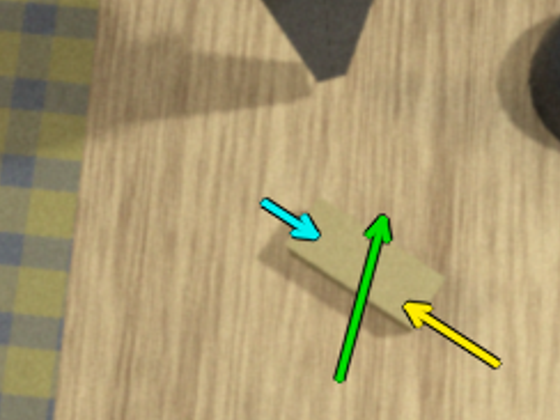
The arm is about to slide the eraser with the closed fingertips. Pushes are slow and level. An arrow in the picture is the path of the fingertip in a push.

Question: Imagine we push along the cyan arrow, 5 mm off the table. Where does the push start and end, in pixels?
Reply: From (264, 202) to (314, 235)

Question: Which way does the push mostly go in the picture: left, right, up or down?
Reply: right

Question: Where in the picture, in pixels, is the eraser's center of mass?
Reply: (365, 266)

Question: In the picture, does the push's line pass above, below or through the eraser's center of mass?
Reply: Through it

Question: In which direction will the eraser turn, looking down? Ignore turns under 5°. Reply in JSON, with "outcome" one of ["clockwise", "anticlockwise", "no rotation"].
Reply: {"outcome": "no rotation"}
